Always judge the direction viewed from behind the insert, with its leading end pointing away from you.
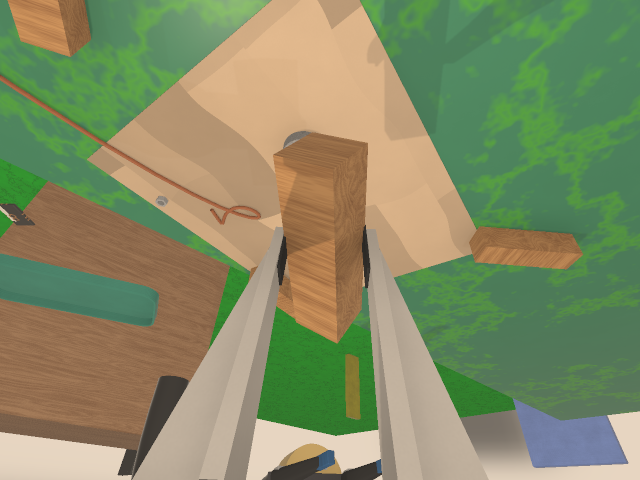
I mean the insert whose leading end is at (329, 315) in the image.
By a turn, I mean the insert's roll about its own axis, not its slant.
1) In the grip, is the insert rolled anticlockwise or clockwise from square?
Clockwise
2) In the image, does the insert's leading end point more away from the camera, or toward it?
Away
